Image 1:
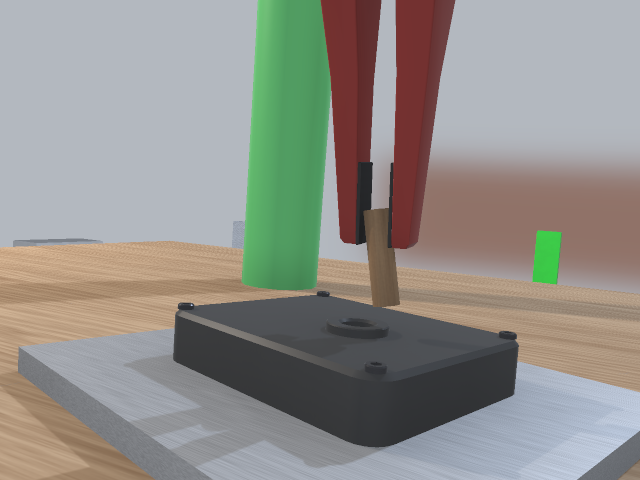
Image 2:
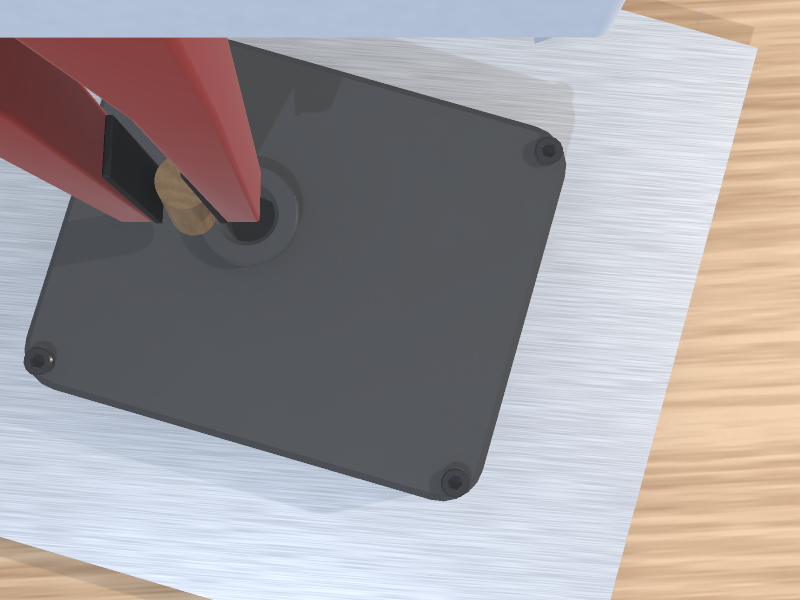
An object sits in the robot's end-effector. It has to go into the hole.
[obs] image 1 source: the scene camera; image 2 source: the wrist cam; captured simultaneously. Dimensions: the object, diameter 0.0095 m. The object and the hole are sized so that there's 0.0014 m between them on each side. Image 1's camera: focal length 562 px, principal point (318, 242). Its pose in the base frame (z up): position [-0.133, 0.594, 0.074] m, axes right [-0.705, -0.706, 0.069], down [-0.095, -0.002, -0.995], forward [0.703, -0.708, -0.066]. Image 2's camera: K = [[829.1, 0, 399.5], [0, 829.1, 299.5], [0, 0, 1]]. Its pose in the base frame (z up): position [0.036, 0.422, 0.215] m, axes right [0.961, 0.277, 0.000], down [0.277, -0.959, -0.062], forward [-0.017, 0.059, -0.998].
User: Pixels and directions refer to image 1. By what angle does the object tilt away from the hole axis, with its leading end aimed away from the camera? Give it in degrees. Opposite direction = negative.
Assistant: -4

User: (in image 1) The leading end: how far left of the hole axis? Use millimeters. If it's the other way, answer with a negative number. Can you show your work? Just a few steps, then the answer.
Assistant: Leading end at (386, 305), hole at (357, 322)
Gap along the axis ≈ 7.4 mm
Pushed straight in, it lands at (384, 326)
Its miss has a component of 27.2 px right
Scale that way ≈ 2.85 px/mm
Offset = 27.2 / 2.85 = 9.5 mm
Answer: -9.5

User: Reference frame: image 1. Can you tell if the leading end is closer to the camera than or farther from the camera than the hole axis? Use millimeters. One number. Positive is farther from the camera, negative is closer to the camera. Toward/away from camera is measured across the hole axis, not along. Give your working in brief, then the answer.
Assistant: Image 1: leading end at (386, 305), hole at (357, 322)
Image 2: leading end at (193, 213), hole at (246, 213)
Let g be the gap along the axis, d the offset away from image 1's camera, and s the offset to the right in image 1
s ≈ 9.6 mm
In image 1 it looks 6.7 mm out along the axis: 0.98 g + 0.2 d = 6.7
In image 2 it looks 8.2 mm out along the axis: 0.24 g - 0.88 d + 0.42 s = 8.2
Solving: g = 7.4 mm, d = -2.7 mm
Answer: -2.7
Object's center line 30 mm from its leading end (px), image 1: (377, 219)
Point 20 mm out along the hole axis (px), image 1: (361, 266)
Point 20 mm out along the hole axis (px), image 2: (228, 196)
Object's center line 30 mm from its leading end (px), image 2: (184, 185)
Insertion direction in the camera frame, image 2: [0.00, 0.06, 1.00]
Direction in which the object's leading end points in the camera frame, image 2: [-0.19, 0.06, 0.98]
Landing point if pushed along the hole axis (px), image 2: (202, 218)
